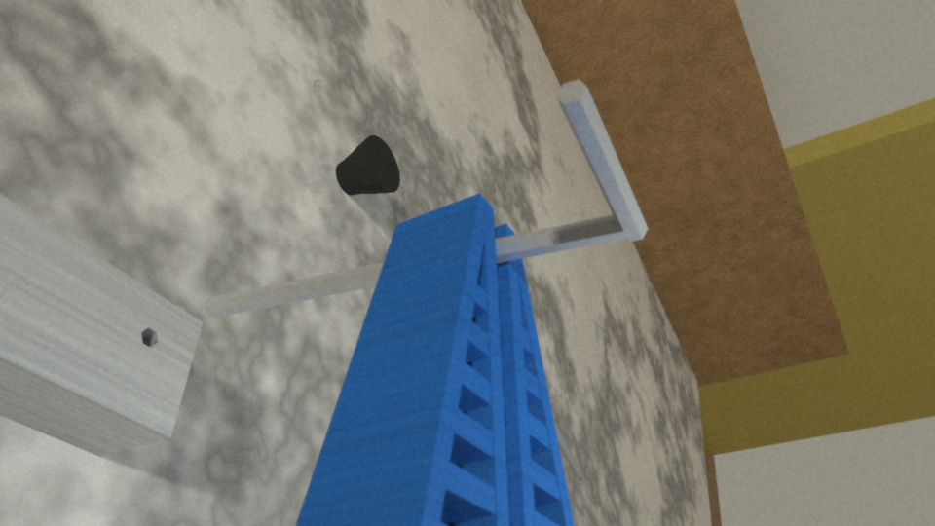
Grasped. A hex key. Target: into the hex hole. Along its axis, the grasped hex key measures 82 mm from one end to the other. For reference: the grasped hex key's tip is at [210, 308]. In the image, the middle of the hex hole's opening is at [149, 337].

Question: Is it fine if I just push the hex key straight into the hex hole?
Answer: Not yet. Tilt the hex key's rear end 7° up in the image, pivoting on its tip. Roll it 3° clockwise, as seen from its rear end. Shift the hex key 1.4 mm down in the image and 1.6 mm farther from the camera. Then guide it straight in.
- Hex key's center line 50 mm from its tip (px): [448, 260]
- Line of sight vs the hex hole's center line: 42°
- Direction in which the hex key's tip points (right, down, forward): [-0.90, 0.18, 0.40]
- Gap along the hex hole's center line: 19.2 mm
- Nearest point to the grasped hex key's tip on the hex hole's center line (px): [219, 313]
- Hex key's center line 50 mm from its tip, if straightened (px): [436, 225]
